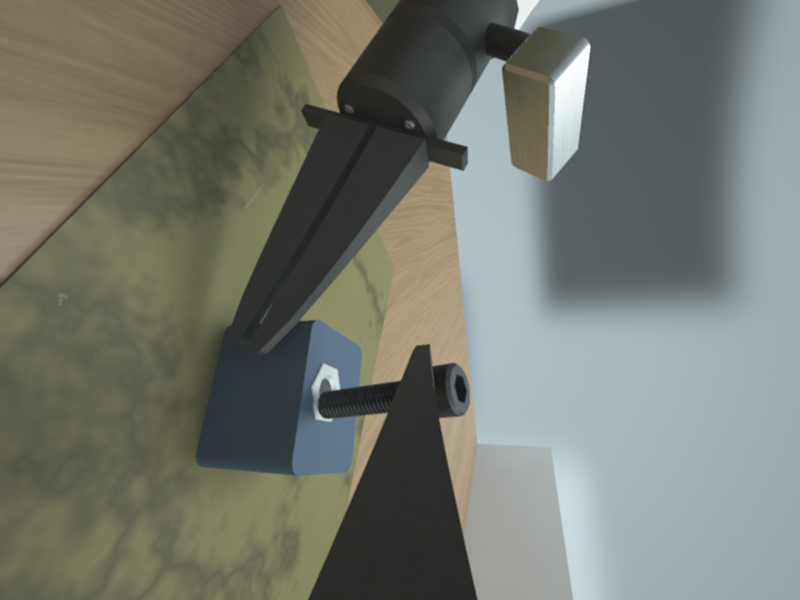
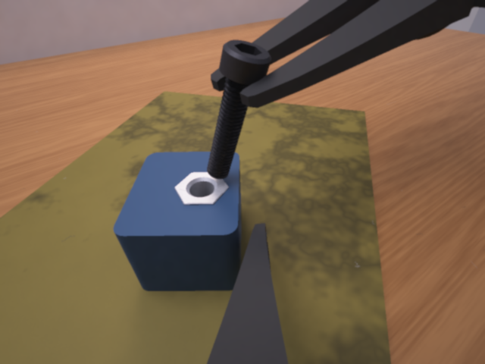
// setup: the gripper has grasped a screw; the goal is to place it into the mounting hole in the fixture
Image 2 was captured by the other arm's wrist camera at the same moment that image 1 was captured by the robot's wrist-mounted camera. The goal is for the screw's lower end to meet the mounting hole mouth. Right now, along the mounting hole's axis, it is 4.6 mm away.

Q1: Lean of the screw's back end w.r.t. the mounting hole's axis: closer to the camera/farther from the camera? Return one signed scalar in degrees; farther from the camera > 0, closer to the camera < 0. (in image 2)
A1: -7
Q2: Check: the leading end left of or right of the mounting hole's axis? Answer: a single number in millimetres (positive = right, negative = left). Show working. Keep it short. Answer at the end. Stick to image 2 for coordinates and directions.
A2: Leading end at (217, 171), mounting hole at (201, 186)
Gap along the axis ≈ 4.6 mm
Pushed straight in, it lands at (218, 178)
Its miss has a component of 17.6 px right
Scale that way ≈ 1.9 px/mm
Offset = 17.6 / 1.9 = 9.3 mm
Final answer: 9.3
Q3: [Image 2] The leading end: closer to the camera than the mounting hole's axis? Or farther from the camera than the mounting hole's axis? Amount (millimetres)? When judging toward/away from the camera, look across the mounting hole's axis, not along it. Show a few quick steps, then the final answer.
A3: Image 2: leading end at (217, 171), mounting hole at (201, 186)
Image 1: leading end at (326, 405), mounting hole at (327, 392)
Let g be the gap along the axis, d the offset away from image 2's camera, and s the offset to the right in image 2
s ≈ 9.3 mm
In image 2 it looks 6.4 mm out along the axis: 0.76 g + 0.65 d - 0.03 s = 6.4
In image 1 it looks 5.3 mm across the axis (down is positive): 1.0 d + 0.04 s = 5.3
Solving: g = 4.6 mm, d = 4.9 mm
Final answer: 4.9 mm farther
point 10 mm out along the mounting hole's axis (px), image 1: (347, 393)
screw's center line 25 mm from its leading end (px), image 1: (372, 399)
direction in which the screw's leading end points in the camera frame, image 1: [-0.84, 0.23, 0.49]
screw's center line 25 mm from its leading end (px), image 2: (227, 133)
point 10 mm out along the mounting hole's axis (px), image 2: (199, 171)
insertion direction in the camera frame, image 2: [0.02, 0.77, 0.64]
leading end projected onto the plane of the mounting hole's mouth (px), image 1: (316, 405)
